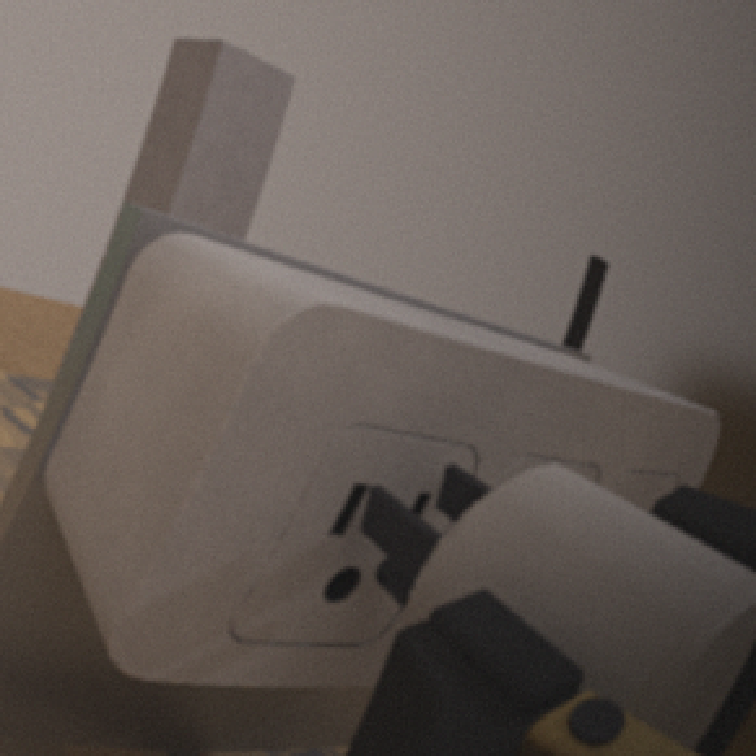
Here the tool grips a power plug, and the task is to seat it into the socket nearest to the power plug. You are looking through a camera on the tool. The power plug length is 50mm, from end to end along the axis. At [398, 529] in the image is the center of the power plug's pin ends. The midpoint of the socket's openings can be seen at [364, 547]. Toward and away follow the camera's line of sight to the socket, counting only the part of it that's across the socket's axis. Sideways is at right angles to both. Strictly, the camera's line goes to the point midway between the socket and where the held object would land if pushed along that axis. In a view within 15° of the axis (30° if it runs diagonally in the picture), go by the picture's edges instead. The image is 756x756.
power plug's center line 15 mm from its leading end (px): [463, 586]
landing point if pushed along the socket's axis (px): [389, 521]
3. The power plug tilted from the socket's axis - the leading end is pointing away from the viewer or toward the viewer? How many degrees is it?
0°
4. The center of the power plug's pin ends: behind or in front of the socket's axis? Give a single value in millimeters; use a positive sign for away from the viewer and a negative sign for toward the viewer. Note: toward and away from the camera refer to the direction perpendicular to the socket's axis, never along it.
0.4
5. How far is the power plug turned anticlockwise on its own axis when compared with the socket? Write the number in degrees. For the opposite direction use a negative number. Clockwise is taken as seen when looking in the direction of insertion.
20
